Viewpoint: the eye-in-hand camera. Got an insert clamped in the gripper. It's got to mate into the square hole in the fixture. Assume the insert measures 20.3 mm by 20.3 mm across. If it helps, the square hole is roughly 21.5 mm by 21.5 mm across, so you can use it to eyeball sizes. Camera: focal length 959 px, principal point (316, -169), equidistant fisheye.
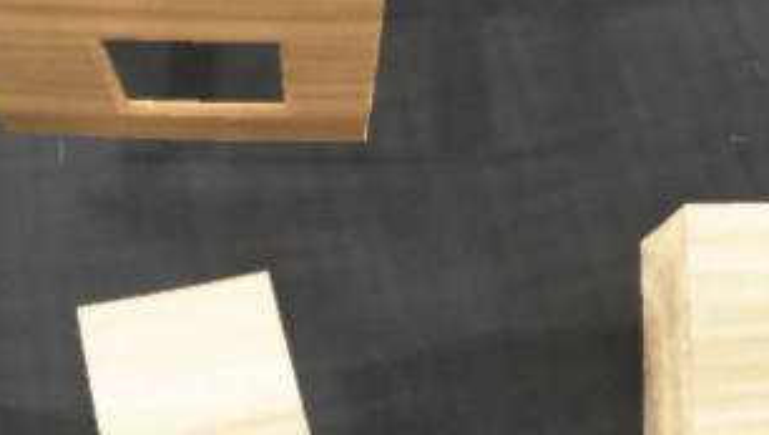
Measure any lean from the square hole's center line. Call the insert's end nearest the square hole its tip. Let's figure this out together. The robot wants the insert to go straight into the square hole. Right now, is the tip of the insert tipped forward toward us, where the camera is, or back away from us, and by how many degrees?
Back away from us, 3 degrees.
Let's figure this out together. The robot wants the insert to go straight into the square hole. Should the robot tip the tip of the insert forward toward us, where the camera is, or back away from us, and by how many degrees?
Forward toward us, 3 degrees.
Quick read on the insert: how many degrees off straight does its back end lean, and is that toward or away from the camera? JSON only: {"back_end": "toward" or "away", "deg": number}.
{"back_end": "toward", "deg": 3}
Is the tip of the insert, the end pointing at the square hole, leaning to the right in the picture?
No
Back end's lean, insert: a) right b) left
a
